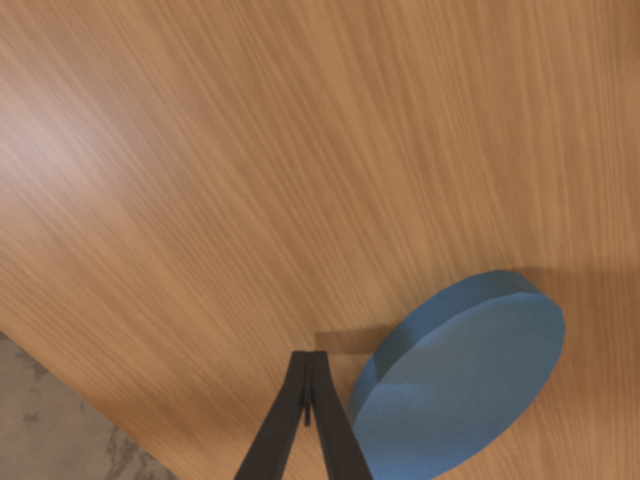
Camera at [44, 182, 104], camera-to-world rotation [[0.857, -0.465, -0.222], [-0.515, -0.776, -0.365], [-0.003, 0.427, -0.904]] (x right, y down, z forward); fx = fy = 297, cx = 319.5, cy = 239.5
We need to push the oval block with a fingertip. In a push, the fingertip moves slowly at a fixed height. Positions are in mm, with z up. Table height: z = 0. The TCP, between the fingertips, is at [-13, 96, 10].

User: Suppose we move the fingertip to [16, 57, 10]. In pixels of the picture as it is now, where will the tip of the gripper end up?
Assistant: [408, 391]

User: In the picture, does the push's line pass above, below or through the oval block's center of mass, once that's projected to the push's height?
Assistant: Through it

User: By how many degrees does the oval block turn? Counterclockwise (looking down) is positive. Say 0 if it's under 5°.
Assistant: 0
